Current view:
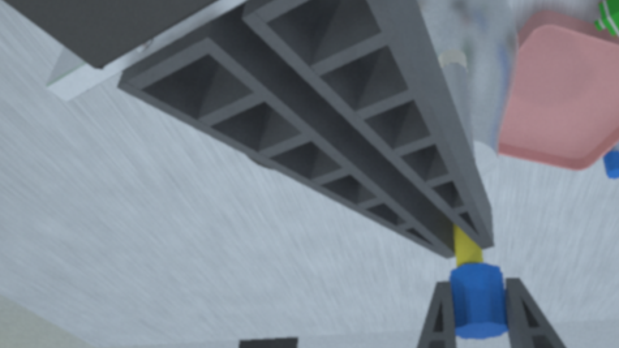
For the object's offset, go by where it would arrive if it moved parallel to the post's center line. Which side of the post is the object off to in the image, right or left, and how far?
Right, 1.5 mm
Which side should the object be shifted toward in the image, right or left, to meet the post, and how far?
Left, 1.5 mm
